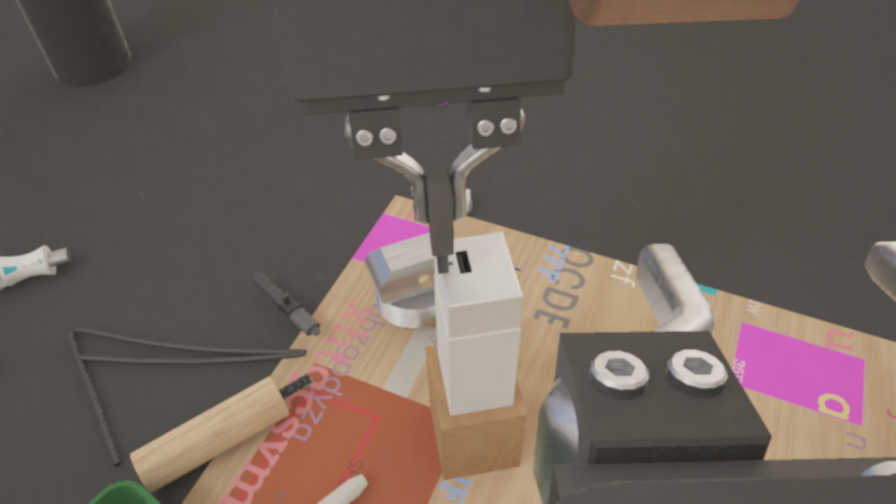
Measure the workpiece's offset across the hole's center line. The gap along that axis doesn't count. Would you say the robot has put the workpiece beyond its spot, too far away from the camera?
No
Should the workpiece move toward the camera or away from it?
away
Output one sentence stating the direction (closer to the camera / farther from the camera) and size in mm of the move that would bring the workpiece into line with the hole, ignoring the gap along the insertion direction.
Move it 2.0 mm farther from the camera.
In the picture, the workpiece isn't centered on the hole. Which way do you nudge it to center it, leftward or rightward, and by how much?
Rightward, 9.0 mm
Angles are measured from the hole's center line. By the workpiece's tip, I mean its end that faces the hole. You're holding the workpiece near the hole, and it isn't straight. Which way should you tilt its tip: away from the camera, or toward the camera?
away
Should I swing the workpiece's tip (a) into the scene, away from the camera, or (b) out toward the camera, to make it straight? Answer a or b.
a
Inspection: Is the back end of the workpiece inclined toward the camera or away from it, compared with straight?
The back end is inclined 2° away from the camera.
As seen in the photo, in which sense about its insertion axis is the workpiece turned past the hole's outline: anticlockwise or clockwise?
clockwise
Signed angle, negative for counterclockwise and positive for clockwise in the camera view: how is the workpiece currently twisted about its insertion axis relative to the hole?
4°
